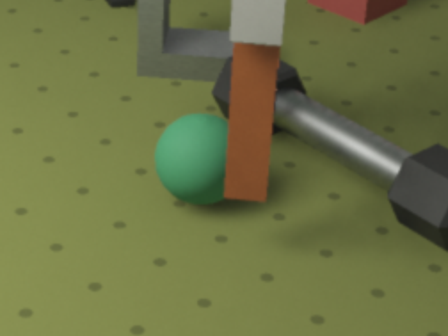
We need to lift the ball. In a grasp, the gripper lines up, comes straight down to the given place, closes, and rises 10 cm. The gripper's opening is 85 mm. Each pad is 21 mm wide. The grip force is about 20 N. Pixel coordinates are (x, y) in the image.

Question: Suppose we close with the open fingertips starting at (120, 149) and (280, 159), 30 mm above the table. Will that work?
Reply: Yes
